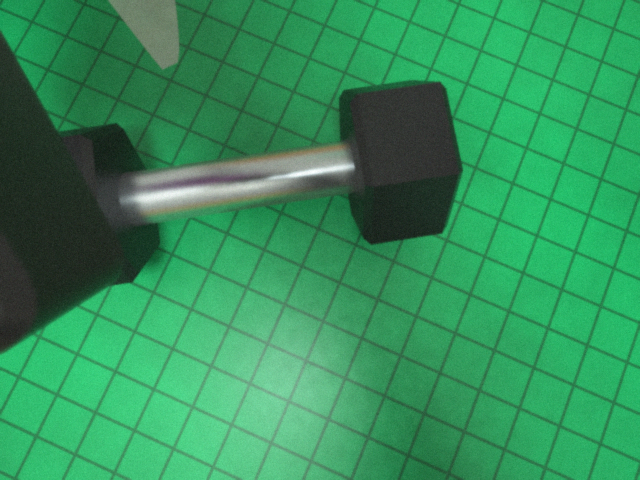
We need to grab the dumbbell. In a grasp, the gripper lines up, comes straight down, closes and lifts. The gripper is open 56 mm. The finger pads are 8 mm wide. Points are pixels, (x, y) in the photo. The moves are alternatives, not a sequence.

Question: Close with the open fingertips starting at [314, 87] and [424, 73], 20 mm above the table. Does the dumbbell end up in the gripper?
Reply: No

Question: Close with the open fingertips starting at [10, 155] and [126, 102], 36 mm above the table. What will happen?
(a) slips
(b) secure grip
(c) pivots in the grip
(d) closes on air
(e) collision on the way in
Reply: a
